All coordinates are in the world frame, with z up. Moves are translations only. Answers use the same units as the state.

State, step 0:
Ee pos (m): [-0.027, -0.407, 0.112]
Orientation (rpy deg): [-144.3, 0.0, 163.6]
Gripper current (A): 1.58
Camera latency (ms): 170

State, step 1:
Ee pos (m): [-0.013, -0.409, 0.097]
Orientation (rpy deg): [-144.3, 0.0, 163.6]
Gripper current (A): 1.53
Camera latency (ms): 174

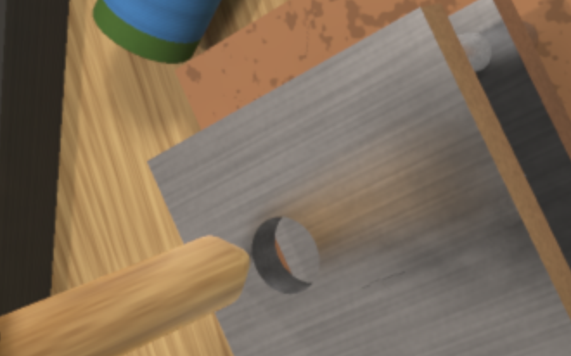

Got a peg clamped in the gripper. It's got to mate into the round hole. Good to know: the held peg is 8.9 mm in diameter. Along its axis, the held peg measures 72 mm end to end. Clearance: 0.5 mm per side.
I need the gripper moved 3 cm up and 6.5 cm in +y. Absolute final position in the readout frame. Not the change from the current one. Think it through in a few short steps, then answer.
Now at [-0.013, -0.409, 0.097]
Move by [0.000, 0.065, 0.030]
x: -0.013 + 0.000 = -0.013
y: -0.409 + 0.065 = -0.344
z: 0.097 + 0.030 = 0.127
Final answer: [-0.013, -0.344, 0.127]
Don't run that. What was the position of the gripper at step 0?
[-0.027, -0.407, 0.112]
